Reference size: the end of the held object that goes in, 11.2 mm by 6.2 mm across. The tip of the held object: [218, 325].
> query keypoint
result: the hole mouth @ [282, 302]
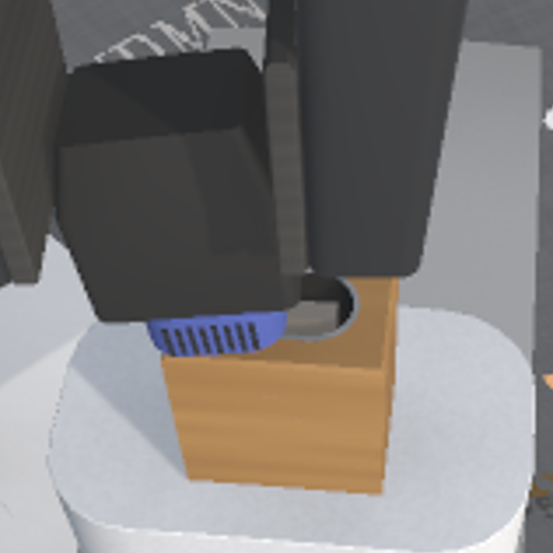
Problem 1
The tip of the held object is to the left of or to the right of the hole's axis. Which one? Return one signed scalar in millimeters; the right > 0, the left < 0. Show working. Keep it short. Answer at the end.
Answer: Tip at [218, 325], hole at [282, 302]
Gap along the axis ≈ 2.0 mm
Pushed straight in, it lands at [220, 341]
Its miss has a component of 65.9 px to the left
Scale that way ≈ 12.13 px/mm
Offset = 65.9 / 12.13 = 5.4 mm
Final answer: -5.4

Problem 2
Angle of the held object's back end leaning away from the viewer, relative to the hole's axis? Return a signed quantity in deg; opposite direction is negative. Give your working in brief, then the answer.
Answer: Tip at [218, 325]
20 mm back along its center line: [169, 152]
If it were straight, that would be at [191, 148]
The difference has a component of 0.6 px toward the viewer
At about 9.74 px/mm, that's 0.6 / 9.74 = 0.1 mm
Its back end leans asin(0.1 / 20) = 0° that way
Final answer: 0

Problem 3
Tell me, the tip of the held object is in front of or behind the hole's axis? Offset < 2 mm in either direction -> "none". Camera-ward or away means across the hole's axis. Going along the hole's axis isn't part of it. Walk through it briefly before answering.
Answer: Tip at [218, 325], hole at [282, 302]
Gap along the axis ≈ 2.0 mm
Pushed straight in, it lands at [220, 341]
Its miss has a component of 30.8 px toward the viewer
Scale that way ≈ 9.28 px/mm
Offset = 30.8 / 9.28 = 3.3 mm
Final answer: in front

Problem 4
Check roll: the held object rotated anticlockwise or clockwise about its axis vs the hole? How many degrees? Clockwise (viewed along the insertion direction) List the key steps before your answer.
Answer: Across its tip, its midline runs from [151, 331] to [286, 321]
Matched to the hole, that would run from [152, 325] to [286, 327]
So it's rolled about 6° anticlockwise
Final answer: 6 degrees anticlockwise

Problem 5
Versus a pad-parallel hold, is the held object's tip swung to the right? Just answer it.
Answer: yes

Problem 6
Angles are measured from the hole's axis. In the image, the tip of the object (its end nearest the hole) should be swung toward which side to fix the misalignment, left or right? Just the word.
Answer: left

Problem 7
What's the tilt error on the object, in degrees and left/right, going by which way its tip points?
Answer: 4° right

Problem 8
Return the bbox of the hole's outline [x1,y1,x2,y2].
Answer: [212, 270, 353, 335]

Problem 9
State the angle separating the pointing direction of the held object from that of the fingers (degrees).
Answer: 4

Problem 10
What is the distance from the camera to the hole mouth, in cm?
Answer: 10.7 cm
